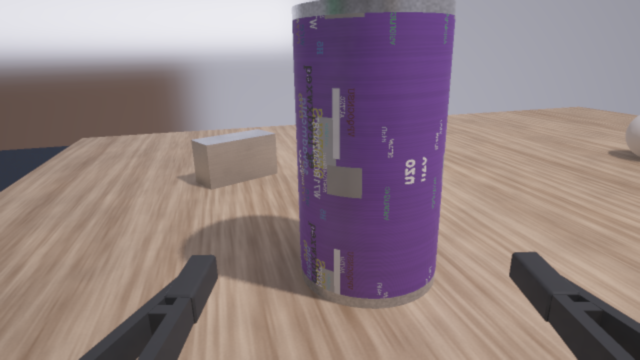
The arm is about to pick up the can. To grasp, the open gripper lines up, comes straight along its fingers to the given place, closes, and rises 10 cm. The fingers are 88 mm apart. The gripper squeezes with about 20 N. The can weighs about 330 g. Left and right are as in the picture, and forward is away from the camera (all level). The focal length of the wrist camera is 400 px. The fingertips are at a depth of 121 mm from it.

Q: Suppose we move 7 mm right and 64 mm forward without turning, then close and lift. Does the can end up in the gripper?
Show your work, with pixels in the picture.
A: Open fingertips: (267, 194) and (462, 191)
Their height above the table: 43 mm
Way in: clear.
The fingers overlap it by 25 mm from their tips.
Width at the pads: 62 mm
Once gripped, the pads press on it about 15° from head-on.
Weight: about 330 g
Center of mass: (369, 151)
The pads can hold that.
Answer: Yes

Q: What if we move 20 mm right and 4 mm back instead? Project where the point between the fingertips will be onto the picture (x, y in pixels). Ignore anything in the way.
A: (432, 271)

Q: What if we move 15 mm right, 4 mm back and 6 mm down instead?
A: (414, 290)

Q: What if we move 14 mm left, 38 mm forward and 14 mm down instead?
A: (318, 248)

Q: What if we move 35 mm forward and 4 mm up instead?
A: (353, 209)

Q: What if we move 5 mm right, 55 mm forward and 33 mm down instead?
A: (359, 267)

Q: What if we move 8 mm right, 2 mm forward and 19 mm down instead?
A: (385, 313)

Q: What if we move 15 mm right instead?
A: (411, 264)

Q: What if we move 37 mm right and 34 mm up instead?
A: (500, 153)
